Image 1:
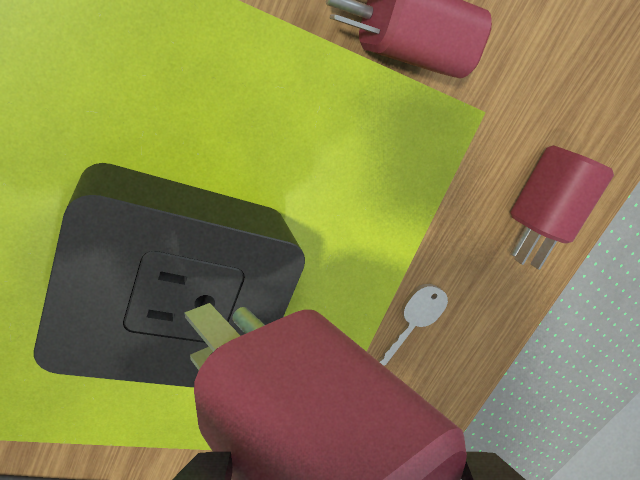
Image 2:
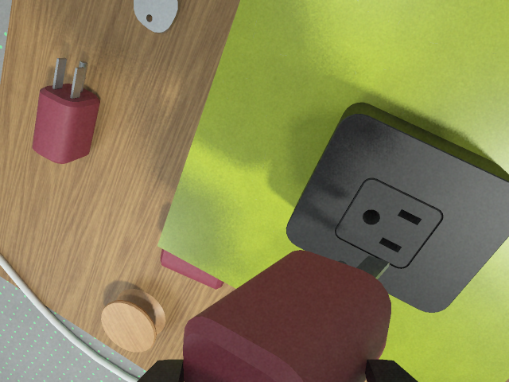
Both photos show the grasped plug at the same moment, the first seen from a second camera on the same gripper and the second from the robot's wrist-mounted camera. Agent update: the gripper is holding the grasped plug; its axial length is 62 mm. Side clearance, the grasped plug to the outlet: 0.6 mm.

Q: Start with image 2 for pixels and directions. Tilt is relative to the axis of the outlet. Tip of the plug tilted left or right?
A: Right
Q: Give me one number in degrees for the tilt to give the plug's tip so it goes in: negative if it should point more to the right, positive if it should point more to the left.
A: +20°
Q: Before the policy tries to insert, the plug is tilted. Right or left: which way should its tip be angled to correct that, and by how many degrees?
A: Left, 20 degrees
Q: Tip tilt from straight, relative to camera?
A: 6° away from the camera.
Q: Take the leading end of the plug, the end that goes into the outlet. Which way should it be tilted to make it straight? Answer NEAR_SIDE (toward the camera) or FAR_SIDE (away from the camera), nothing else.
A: NEAR_SIDE
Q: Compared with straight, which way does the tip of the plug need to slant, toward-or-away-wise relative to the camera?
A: Toward the camera
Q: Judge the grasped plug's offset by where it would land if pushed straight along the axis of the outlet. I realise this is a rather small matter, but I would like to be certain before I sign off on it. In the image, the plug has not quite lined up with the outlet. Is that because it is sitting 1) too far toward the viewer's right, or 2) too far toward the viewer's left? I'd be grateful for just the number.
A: 2
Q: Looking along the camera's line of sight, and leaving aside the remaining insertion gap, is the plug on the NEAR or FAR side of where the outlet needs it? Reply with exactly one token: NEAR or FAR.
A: FAR
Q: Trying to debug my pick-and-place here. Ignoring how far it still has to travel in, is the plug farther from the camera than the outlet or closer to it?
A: Farther
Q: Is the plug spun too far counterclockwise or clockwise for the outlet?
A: Counterclockwise
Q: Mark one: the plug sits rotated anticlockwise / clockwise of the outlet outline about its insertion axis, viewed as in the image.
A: anticlockwise
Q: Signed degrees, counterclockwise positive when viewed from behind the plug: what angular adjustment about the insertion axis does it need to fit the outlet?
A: -22
